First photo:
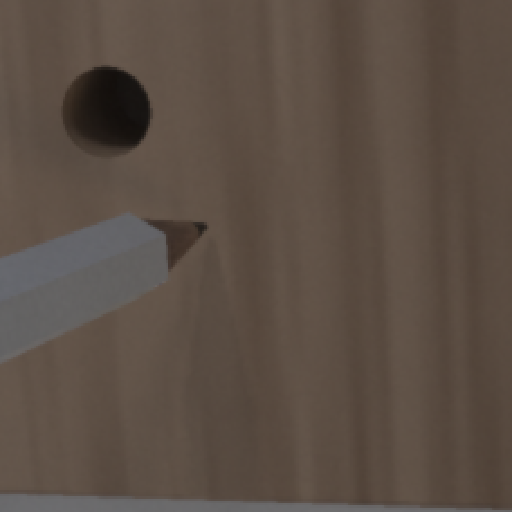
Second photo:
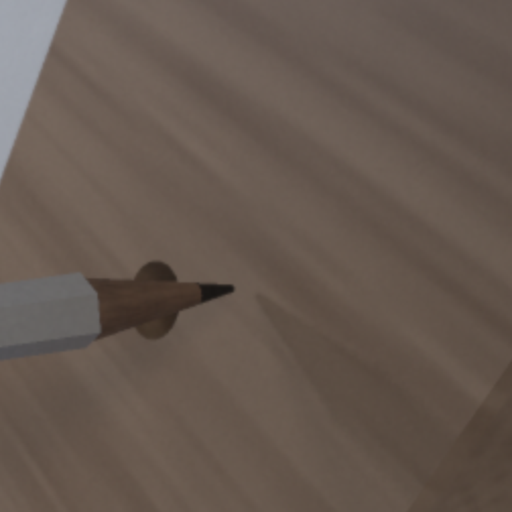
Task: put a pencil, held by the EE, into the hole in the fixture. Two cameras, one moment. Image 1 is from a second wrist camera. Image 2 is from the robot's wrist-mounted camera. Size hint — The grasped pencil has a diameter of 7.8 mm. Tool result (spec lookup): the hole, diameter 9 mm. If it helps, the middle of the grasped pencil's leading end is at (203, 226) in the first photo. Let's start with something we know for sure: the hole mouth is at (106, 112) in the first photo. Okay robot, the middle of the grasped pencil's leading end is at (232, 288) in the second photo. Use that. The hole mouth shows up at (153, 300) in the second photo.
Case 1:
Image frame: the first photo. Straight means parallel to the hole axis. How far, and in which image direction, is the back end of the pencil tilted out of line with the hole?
13° to the left
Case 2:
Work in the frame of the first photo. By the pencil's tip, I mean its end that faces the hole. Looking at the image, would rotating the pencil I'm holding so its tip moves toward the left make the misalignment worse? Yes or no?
No
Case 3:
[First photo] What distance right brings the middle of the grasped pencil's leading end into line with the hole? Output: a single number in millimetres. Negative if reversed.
-10
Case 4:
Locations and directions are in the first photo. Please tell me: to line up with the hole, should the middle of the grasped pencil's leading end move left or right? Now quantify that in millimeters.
Left, 10 mm
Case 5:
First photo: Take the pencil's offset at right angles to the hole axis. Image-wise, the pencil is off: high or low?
Low
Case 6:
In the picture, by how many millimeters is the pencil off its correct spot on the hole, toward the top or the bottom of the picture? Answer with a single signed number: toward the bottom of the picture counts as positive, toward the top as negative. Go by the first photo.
+10 mm
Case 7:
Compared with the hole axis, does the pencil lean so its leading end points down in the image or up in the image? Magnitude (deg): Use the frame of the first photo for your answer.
0°
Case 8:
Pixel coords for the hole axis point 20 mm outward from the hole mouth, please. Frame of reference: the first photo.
(46, 142)
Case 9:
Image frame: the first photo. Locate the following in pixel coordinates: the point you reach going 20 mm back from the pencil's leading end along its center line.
(107, 266)
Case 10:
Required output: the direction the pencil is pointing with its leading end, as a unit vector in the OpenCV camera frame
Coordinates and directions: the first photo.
[0.56, -0.21, 0.80]
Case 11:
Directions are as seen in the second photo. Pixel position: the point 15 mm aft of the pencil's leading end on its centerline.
(87, 309)
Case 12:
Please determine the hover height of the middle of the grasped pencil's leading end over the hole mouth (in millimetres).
2 mm
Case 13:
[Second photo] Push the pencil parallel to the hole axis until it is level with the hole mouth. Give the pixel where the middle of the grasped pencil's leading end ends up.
(246, 288)
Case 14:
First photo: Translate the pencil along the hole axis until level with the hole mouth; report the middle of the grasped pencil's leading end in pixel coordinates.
(206, 223)
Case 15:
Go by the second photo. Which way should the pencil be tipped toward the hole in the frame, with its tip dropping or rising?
dropping
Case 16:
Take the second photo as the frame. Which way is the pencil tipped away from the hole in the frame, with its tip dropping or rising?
rising
